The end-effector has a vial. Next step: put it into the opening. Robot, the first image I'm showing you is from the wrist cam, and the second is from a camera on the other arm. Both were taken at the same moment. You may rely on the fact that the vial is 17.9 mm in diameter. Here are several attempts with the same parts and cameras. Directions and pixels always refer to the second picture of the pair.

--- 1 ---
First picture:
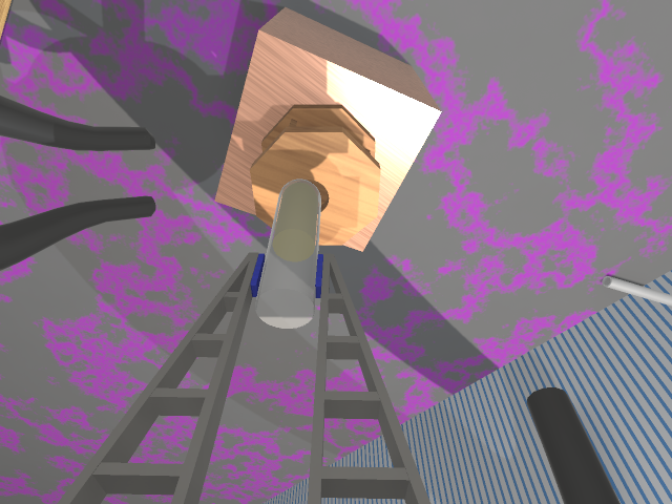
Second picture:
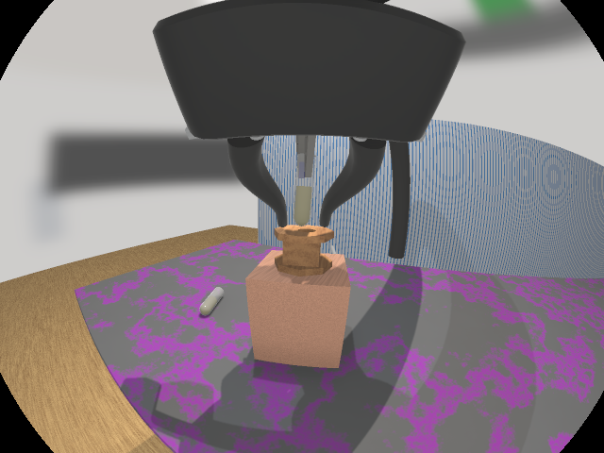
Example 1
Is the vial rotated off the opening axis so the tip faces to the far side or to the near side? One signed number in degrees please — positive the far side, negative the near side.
-1.2
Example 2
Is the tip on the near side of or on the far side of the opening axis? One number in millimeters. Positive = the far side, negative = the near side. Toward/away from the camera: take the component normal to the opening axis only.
-4.3
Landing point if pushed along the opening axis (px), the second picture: (300, 231)

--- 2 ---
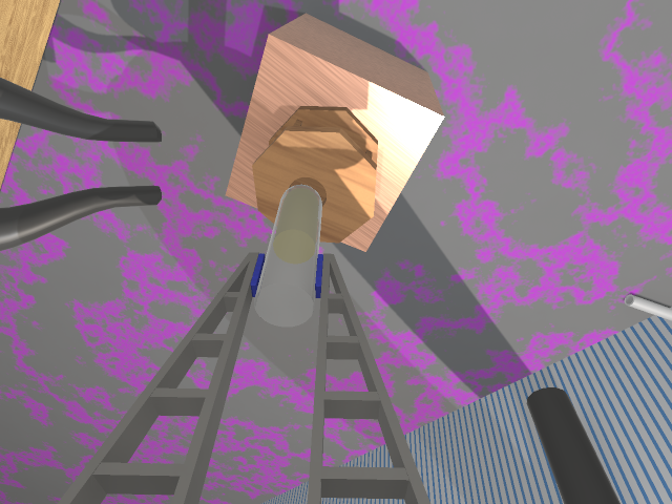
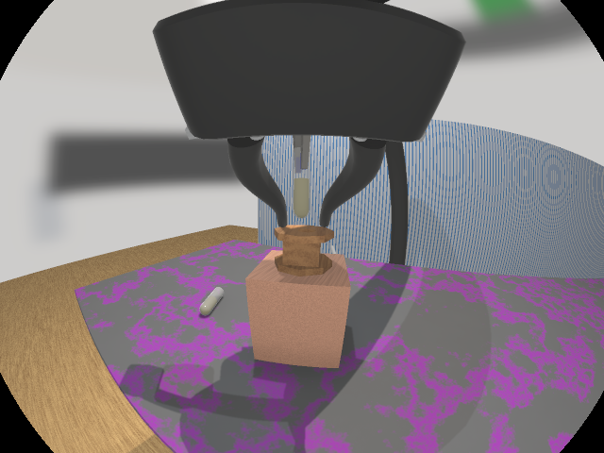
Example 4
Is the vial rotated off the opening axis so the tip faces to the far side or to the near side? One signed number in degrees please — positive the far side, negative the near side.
-5.3
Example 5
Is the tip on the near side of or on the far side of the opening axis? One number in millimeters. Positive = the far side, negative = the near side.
-1.3
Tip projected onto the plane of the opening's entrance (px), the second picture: (301, 230)

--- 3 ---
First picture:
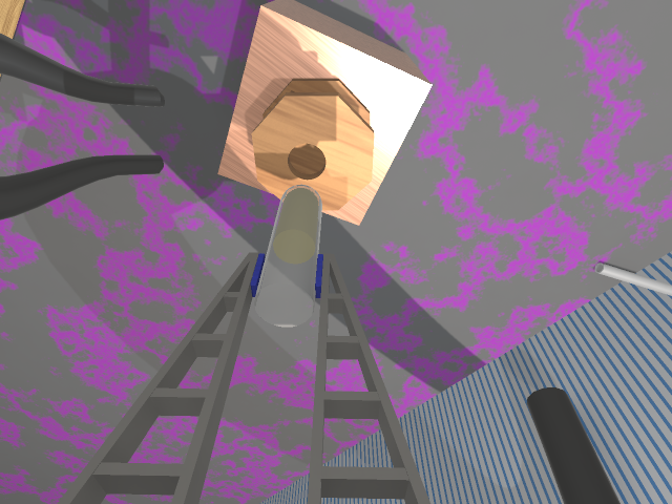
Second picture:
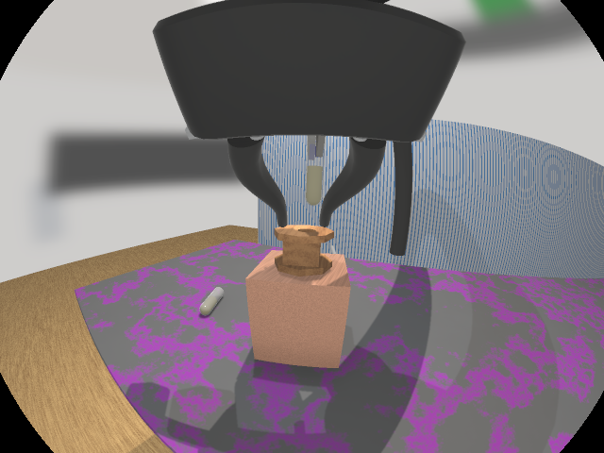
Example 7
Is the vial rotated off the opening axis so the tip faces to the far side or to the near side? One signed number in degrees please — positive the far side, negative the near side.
-0.3
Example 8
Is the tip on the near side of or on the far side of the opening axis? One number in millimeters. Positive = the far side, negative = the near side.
1.5
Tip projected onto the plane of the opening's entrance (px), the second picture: (312, 230)

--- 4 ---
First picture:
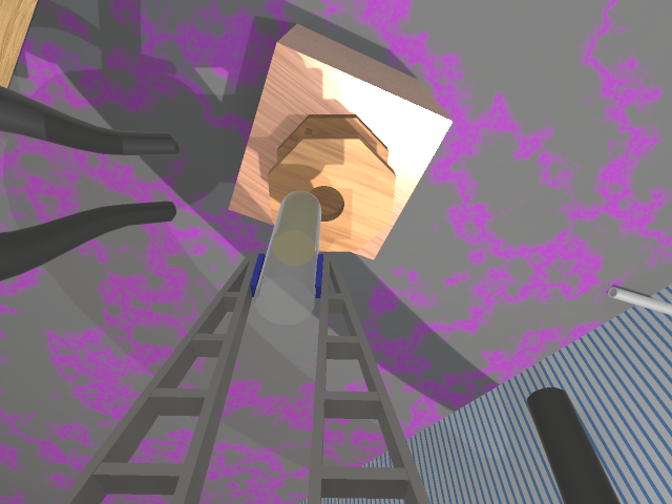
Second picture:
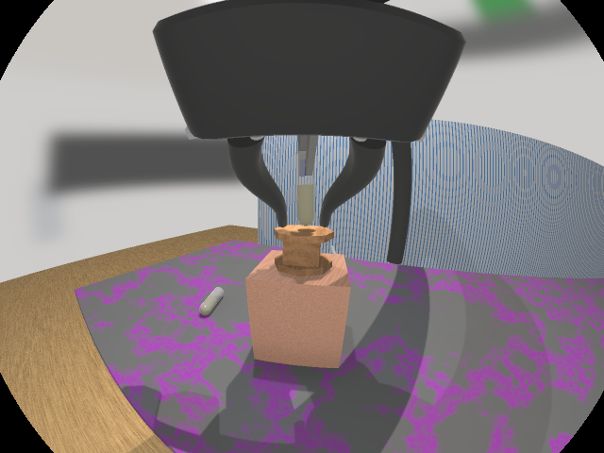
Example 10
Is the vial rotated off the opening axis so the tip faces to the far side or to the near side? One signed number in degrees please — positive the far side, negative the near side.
0.4
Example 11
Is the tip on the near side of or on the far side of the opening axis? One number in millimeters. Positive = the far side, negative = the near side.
-10.3
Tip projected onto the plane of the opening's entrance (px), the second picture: (305, 232)

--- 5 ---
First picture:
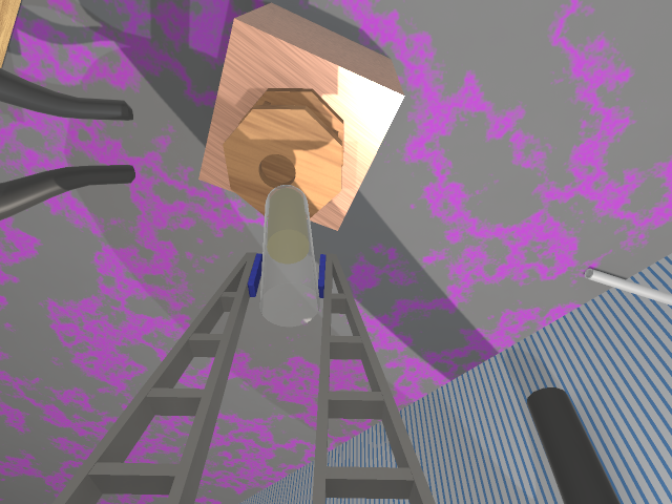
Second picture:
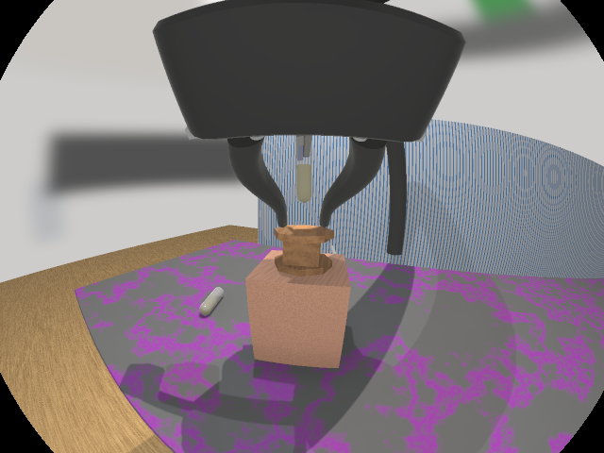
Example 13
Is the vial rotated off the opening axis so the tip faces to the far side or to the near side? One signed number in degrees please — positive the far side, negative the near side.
-8.9
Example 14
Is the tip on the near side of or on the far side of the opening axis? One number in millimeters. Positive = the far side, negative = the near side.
8.0
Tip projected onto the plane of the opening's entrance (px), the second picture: (303, 228)
